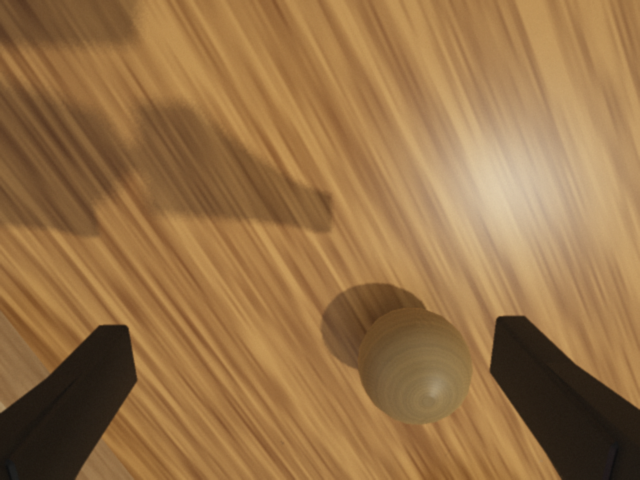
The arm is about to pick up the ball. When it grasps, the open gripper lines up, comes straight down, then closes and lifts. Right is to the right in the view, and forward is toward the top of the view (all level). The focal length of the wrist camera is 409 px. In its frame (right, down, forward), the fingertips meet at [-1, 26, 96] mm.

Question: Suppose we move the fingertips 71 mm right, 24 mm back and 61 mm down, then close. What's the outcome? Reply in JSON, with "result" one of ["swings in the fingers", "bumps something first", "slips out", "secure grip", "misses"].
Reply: {"result": "bumps something first"}

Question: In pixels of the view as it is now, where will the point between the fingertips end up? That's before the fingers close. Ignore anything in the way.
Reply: [490, 314]

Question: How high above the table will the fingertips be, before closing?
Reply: 16 mm

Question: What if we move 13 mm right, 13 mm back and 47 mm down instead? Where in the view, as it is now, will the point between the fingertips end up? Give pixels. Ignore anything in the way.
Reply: [351, 308]

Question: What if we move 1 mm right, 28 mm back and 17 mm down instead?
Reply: [317, 400]
